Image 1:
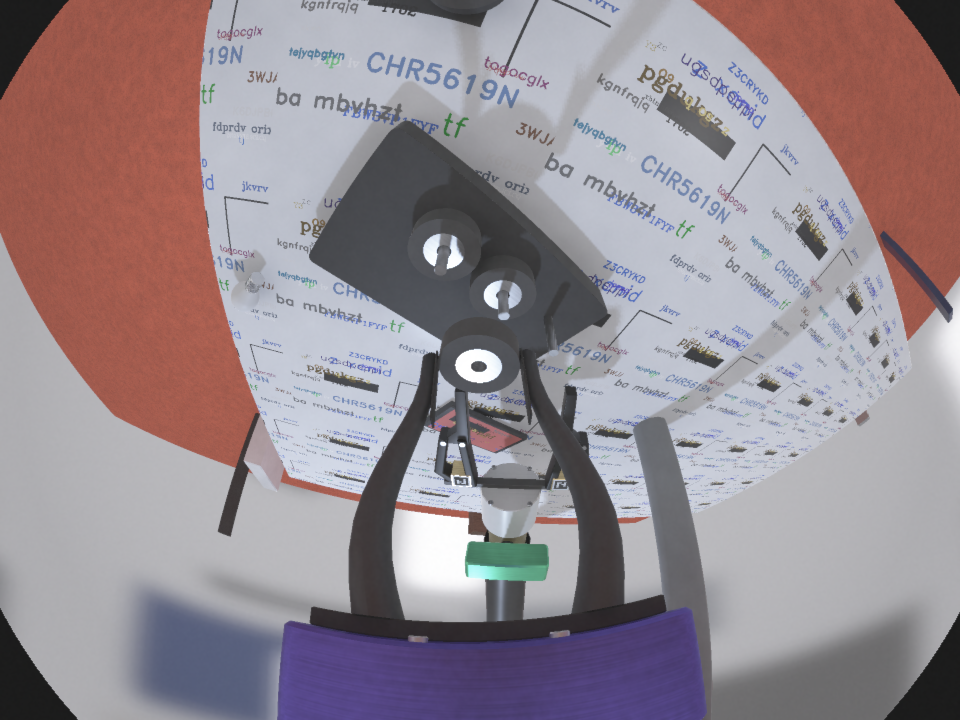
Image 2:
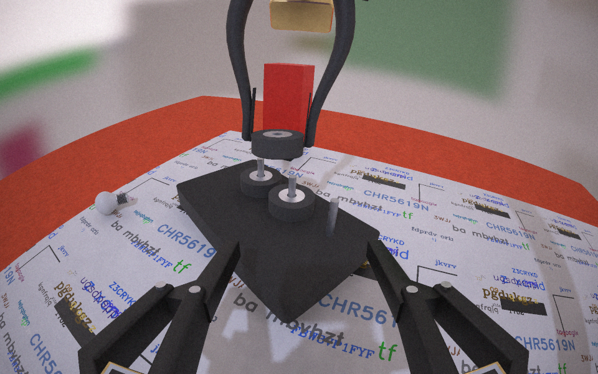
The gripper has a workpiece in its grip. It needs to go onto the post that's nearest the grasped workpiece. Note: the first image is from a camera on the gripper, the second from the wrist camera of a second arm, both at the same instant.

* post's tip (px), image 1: (503, 316)
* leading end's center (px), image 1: (480, 347)
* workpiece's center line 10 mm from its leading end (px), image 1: (479, 361)
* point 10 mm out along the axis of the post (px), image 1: (504, 329)
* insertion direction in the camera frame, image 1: [0.02, -0.75, 0.66]
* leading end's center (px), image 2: (277, 152)
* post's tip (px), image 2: (292, 176)
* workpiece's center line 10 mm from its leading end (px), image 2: (277, 138)
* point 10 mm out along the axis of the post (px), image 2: (293, 164)
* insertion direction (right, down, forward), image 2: [-0.07, 0.86, 0.50]
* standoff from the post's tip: 20 mm
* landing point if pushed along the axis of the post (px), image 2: (276, 176)
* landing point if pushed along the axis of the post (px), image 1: (480, 318)
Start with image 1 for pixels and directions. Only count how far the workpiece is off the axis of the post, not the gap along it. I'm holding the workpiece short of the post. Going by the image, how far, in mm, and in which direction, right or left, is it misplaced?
12 mm, left
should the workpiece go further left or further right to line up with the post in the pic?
further right
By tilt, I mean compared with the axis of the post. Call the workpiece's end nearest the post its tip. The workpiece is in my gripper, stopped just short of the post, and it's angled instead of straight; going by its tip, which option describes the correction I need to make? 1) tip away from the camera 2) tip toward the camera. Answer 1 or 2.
2
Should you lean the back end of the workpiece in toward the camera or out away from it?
away
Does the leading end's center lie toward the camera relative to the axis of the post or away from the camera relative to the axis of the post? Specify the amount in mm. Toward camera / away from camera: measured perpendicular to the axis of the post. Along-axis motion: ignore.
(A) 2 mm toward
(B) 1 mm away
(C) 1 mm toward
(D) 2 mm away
D
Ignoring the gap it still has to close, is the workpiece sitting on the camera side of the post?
No
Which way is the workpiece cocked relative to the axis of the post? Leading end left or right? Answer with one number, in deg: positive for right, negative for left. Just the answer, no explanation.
+1
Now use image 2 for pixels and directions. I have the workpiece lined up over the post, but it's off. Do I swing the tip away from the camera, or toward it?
Away from the camera.
